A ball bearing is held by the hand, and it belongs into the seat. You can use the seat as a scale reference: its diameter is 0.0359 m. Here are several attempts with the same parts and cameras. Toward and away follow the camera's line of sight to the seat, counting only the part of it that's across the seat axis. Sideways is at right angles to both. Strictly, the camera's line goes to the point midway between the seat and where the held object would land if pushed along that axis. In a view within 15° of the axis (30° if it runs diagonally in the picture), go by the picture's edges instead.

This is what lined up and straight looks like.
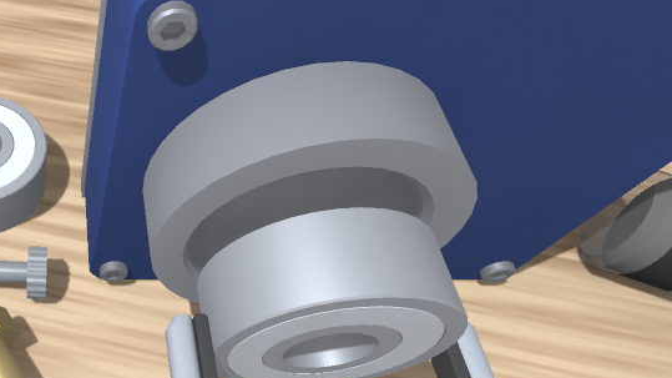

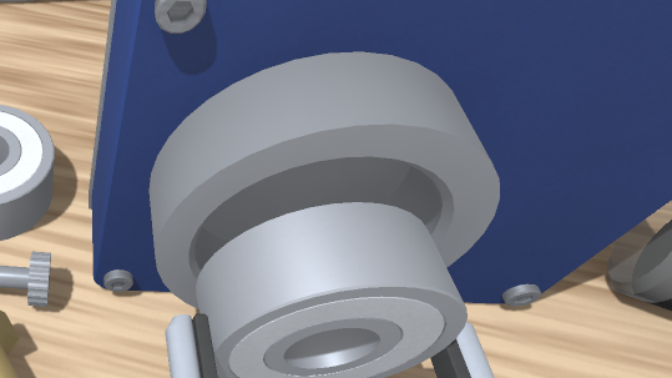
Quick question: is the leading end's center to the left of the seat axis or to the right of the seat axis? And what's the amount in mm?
2.0 mm left

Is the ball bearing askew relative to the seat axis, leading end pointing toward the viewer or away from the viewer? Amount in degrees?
2 deg toward

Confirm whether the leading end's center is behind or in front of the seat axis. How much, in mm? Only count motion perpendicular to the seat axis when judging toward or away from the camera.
3.6 mm behind

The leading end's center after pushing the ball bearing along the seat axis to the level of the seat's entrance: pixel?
x=302, y=260

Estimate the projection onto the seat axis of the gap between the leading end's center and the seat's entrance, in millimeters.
2.8

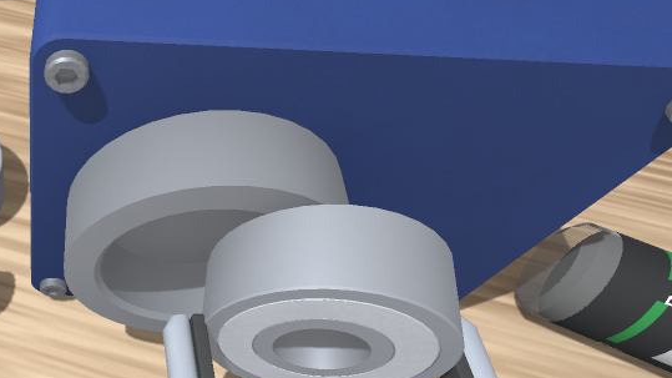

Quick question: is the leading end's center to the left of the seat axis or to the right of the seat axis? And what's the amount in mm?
18.3 mm right

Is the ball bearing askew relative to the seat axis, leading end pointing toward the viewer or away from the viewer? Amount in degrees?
4 deg away

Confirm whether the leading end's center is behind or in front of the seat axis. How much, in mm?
0.6 mm in front

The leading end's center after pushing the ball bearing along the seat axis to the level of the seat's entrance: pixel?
x=316, y=258

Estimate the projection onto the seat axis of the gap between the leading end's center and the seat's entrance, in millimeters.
3.1

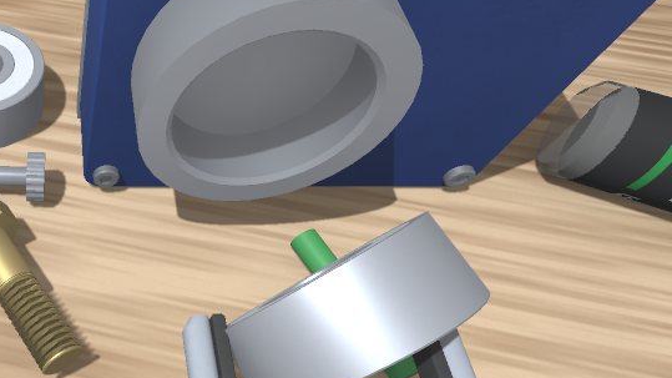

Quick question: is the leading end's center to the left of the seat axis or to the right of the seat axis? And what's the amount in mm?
0.0 mm

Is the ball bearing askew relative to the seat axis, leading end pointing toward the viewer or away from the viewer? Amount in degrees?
29 deg toward

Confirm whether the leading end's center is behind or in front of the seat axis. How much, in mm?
0.0 mm

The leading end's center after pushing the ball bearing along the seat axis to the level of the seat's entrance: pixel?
x=270, y=119

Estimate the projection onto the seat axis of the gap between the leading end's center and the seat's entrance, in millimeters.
33.8

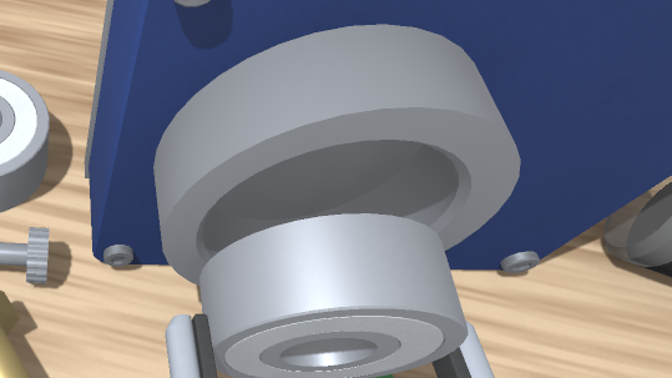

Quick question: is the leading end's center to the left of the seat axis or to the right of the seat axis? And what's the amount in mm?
3.1 mm left

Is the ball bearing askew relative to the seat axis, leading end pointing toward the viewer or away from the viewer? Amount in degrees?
2 deg toward

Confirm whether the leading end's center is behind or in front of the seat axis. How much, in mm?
5.4 mm behind

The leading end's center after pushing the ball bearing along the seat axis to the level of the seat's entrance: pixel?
x=305, y=247

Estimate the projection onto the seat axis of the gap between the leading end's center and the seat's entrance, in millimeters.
4.8

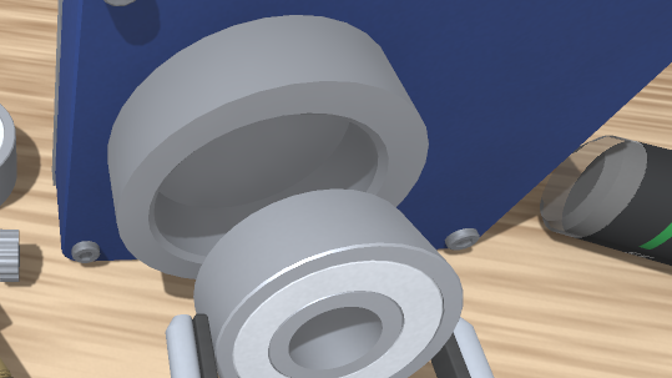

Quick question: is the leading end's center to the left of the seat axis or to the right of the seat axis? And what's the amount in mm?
1.7 mm right

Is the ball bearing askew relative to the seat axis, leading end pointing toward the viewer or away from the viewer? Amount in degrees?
16 deg away

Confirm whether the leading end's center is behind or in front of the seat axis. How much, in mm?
7.4 mm behind

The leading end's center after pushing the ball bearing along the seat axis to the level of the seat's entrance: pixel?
x=279, y=221

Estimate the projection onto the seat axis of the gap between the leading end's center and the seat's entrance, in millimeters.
12.4

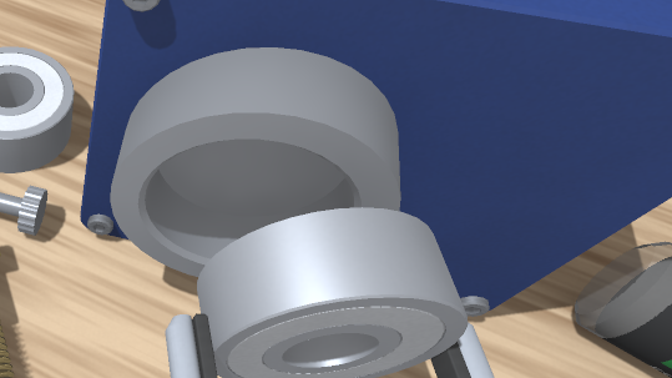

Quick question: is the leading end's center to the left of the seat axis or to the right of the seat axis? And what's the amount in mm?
11.2 mm right

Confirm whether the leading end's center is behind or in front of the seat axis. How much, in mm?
2.5 mm in front

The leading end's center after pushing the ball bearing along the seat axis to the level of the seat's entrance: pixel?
x=311, y=207

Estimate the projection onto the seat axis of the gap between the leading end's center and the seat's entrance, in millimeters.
13.4

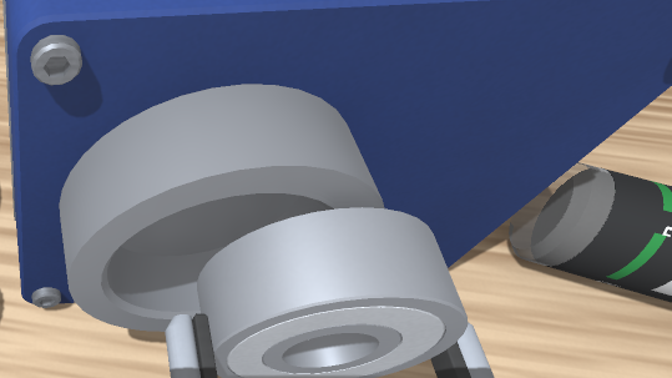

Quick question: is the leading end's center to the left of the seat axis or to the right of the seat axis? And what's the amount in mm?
12.7 mm right

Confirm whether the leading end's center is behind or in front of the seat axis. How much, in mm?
6.6 mm behind

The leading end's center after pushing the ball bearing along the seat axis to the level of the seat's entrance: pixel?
x=304, y=262

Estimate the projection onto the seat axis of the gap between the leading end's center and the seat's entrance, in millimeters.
2.1
